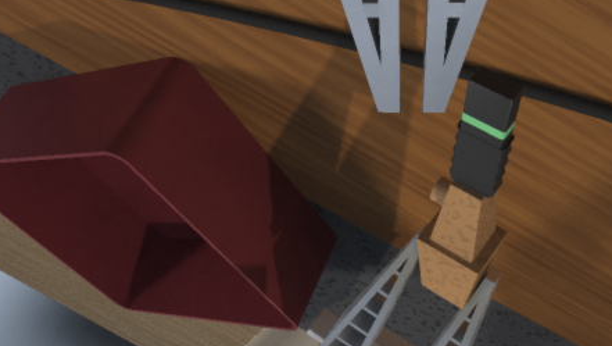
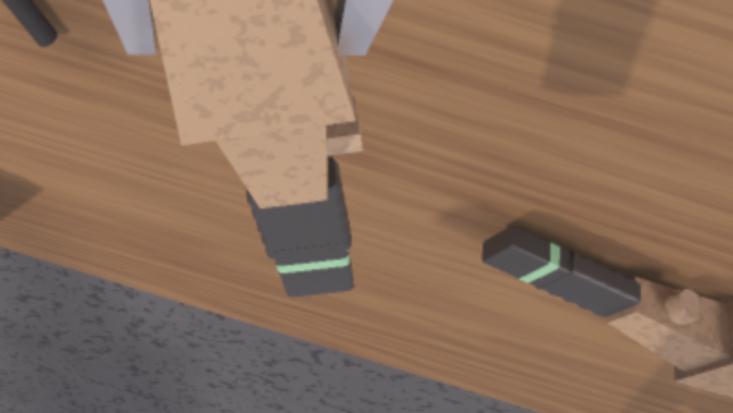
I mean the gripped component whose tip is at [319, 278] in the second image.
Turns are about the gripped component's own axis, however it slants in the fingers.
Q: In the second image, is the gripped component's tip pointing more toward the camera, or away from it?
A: Away
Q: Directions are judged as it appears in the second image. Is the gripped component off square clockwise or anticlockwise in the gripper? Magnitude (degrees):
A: Anticlockwise, 4°
